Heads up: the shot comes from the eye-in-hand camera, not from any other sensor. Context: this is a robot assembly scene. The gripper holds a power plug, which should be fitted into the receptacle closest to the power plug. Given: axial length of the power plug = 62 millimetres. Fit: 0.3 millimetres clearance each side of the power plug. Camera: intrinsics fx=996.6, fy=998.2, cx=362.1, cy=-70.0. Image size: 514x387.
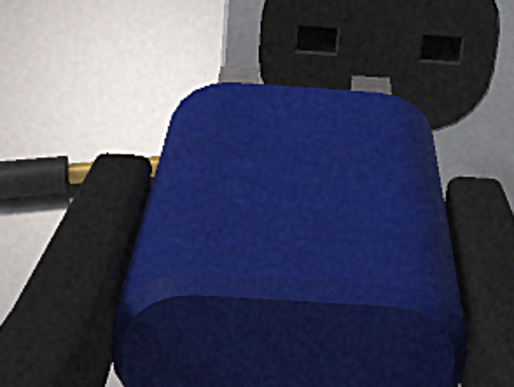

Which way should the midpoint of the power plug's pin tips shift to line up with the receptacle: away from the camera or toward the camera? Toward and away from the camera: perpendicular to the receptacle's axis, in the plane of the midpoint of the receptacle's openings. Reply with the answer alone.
Toward
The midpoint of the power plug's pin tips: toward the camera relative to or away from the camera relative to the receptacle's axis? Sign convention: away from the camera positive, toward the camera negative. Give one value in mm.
+2.5
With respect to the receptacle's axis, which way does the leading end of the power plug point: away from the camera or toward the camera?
Toward
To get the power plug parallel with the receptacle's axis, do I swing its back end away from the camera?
No
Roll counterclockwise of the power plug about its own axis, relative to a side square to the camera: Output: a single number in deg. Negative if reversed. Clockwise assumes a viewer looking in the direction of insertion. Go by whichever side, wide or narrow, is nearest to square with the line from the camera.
-2
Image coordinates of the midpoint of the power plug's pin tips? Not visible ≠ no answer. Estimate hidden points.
(304, 81)
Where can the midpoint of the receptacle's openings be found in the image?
(379, 44)
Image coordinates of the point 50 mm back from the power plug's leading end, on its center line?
(293, 288)
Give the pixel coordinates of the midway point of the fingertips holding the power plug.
(297, 211)
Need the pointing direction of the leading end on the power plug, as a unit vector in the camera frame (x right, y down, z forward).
[-0.03, -0.36, 0.93]
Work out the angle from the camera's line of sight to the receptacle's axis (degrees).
24 degrees
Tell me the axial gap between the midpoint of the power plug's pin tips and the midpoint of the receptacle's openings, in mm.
8.3 mm
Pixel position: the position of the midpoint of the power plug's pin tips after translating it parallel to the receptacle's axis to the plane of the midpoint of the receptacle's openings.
(305, 60)
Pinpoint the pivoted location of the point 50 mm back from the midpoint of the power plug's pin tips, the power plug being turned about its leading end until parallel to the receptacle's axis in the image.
(295, 266)
